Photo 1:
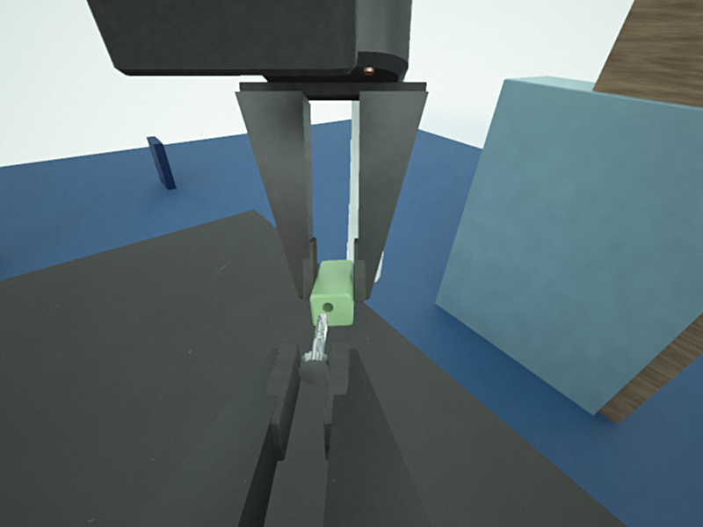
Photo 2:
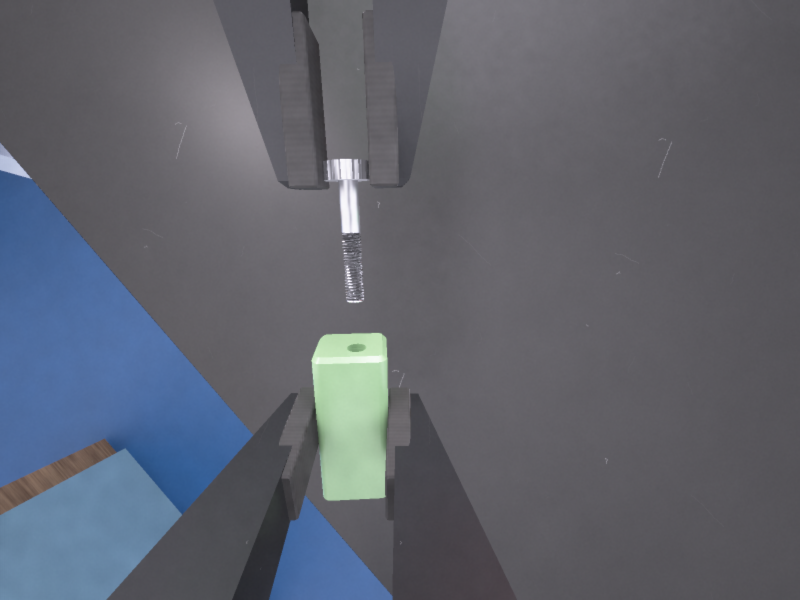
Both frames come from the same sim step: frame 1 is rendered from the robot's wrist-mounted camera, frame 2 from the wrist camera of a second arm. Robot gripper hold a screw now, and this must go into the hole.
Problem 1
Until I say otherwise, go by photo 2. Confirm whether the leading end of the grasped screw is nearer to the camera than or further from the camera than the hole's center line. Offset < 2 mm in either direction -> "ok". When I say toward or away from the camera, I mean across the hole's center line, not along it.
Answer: Nearer
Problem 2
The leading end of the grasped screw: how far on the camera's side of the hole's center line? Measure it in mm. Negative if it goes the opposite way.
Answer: 4
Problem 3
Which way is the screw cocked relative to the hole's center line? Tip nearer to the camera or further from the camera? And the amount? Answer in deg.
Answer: 2° nearer
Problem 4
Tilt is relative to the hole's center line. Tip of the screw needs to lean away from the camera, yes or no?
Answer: Yes
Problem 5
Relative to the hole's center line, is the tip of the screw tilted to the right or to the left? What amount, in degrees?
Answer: 1° right
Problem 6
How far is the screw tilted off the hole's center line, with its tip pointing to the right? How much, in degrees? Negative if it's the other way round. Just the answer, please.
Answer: 1
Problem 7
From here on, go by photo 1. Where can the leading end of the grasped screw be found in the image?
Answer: (323, 317)
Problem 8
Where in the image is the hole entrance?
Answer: (327, 307)
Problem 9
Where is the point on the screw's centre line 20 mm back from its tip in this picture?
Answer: (318, 345)
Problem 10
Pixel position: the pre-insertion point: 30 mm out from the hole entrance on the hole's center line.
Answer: (321, 342)
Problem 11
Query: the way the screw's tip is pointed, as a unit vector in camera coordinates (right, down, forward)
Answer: [0.00, -0.40, 0.92]
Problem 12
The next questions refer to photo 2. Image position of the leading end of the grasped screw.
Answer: (355, 300)
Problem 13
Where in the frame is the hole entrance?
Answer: (356, 347)
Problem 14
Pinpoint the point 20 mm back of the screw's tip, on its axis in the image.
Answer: (350, 225)
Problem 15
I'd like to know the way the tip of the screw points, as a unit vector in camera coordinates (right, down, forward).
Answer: [0.02, 0.96, 0.27]
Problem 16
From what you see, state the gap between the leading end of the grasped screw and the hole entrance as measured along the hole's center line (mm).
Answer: 16
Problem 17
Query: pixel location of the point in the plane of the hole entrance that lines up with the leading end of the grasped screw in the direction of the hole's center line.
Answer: (357, 353)
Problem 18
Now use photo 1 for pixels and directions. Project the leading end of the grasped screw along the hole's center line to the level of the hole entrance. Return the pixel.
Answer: (326, 301)
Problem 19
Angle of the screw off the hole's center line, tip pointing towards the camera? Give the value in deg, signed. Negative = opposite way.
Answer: 1
